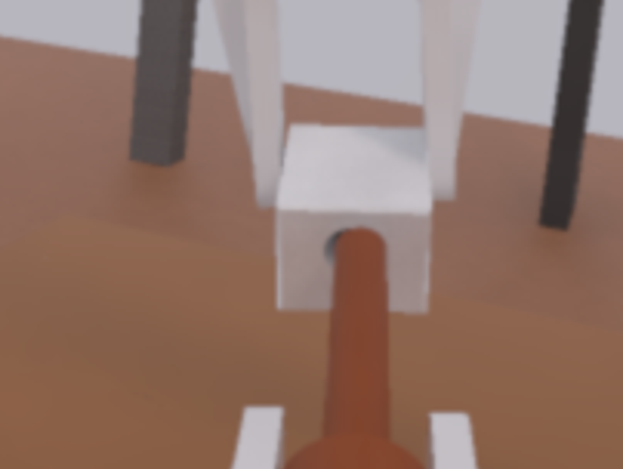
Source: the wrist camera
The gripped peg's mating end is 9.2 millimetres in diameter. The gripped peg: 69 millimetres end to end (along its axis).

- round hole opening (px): (349, 251)
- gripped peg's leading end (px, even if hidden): (361, 246)
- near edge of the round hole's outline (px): (350, 228)
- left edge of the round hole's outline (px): (323, 250)
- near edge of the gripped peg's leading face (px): (361, 229)
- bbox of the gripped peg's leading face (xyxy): [340, 229, 381, 264]
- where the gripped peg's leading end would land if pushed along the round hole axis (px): (361, 238)
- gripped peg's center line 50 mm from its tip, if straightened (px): (356, 453)
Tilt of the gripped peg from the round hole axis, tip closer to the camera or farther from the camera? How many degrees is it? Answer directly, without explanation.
closer, 1 degree
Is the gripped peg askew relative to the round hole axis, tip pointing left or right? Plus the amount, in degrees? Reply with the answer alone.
0 degrees
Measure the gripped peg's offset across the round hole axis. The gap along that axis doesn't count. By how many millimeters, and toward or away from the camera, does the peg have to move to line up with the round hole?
2.8 mm away from the camera.
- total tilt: 1 degree
